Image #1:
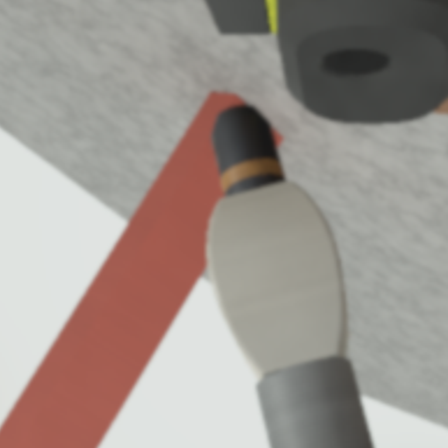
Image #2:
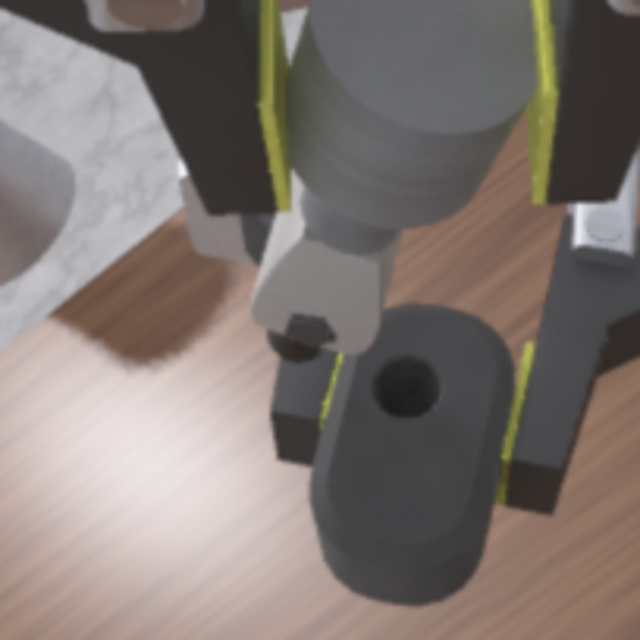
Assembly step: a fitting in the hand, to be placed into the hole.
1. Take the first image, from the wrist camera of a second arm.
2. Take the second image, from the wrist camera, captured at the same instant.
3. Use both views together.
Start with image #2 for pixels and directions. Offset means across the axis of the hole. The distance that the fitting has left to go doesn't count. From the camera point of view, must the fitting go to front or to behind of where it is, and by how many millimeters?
To front, 4.1 mm
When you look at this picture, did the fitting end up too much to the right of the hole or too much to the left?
left
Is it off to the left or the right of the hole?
left
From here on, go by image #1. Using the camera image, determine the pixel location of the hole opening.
(356, 64)
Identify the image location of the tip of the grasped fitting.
(236, 114)
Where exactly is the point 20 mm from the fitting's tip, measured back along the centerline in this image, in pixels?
(284, 301)
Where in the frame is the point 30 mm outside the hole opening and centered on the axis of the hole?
(355, 360)
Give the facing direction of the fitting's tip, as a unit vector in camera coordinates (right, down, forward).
[-0.27, -0.90, 0.34]
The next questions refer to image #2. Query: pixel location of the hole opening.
(407, 386)
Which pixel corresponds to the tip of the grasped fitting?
(292, 343)
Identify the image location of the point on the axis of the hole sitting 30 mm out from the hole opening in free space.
(400, 246)
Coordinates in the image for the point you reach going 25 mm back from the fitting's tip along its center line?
(346, 221)
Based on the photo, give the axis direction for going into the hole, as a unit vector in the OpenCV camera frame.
[0.01, 0.36, 0.93]
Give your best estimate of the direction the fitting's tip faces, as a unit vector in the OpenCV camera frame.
[-0.26, 0.36, 0.89]
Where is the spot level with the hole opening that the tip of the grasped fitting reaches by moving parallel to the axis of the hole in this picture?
(297, 365)
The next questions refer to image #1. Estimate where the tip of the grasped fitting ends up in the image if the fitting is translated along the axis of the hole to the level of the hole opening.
(238, 64)
